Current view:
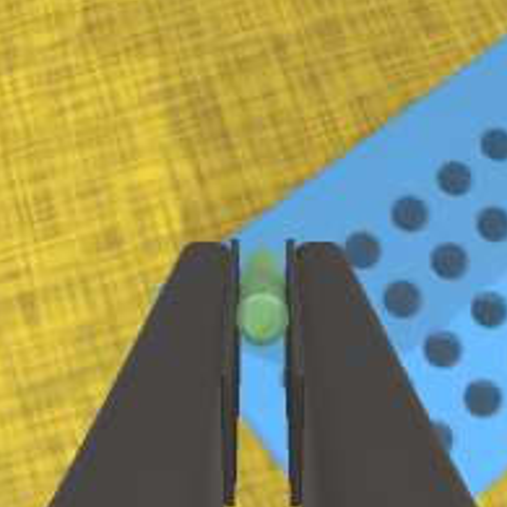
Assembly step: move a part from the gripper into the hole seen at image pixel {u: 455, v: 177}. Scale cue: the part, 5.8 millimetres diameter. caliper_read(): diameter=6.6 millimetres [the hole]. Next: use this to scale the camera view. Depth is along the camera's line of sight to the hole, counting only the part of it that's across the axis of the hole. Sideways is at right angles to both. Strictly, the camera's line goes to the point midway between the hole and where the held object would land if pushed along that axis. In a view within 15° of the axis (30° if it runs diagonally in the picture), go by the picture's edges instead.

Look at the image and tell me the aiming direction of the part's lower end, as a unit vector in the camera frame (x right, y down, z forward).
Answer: [0.00, 0.00, 1.00]
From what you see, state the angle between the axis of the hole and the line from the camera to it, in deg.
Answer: 24 degrees
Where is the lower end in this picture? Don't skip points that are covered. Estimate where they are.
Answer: (262, 265)
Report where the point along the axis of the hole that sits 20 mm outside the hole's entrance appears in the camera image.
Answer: (480, 134)
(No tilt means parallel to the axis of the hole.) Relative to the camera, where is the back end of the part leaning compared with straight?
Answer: Toward the camera
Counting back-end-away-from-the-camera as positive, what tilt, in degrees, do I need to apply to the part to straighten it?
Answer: 21 degrees
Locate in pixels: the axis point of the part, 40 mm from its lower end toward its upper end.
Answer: (262, 310)
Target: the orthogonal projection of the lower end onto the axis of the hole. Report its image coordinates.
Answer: (469, 152)
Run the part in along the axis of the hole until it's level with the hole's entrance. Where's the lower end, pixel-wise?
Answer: (262, 282)
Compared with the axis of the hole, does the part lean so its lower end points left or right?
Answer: Left
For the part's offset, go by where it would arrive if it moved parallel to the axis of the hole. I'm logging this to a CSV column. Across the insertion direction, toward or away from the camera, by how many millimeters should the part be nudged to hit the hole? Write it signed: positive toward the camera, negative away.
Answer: -31.4
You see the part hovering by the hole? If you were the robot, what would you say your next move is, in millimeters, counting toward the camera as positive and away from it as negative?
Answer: -31.4 mm
